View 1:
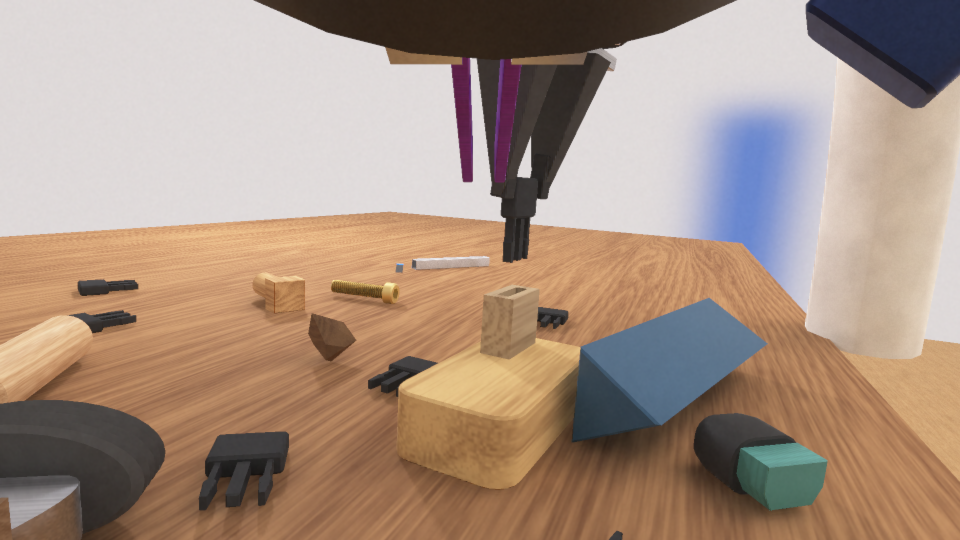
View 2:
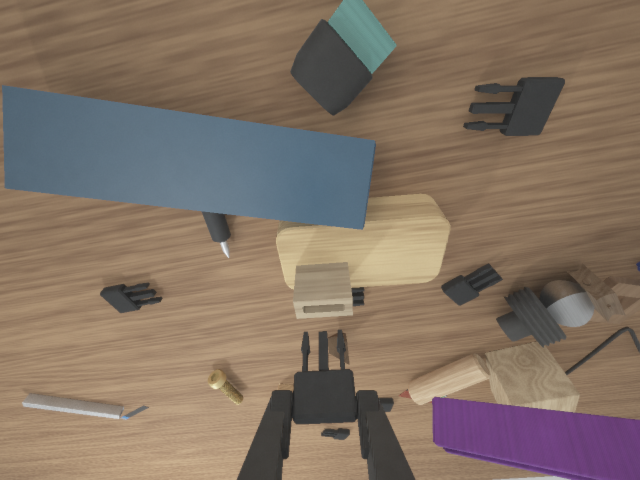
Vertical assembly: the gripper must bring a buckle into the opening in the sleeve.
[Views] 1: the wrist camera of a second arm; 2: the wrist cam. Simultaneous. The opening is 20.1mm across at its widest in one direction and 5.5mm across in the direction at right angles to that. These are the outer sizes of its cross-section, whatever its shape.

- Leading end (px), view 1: (515, 260)
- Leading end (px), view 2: (323, 333)
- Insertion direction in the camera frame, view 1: [-0.06, 0.98, 0.17]
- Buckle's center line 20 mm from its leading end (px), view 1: (518, 212)
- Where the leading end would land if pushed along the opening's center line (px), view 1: (513, 291)
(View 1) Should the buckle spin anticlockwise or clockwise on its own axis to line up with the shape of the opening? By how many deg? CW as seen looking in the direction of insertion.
0 degrees
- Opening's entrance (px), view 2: (323, 308)
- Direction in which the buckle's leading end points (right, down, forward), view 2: [-0.01, -0.61, 0.79]
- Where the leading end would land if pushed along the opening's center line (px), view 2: (322, 308)
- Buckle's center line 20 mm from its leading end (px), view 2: (324, 379)
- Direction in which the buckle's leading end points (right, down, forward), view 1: [-0.06, 0.98, 0.17]
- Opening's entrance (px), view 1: (512, 291)
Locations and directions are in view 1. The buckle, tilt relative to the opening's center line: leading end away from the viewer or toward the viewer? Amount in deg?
0 degrees
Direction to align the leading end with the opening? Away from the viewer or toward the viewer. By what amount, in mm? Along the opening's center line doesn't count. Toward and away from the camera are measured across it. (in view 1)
1 mm toward
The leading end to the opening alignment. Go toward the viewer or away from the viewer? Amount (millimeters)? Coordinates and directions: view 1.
1 mm toward
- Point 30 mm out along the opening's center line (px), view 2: (325, 370)
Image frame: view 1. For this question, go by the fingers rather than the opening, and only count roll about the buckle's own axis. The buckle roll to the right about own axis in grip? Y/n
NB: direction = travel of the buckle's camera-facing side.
Yes
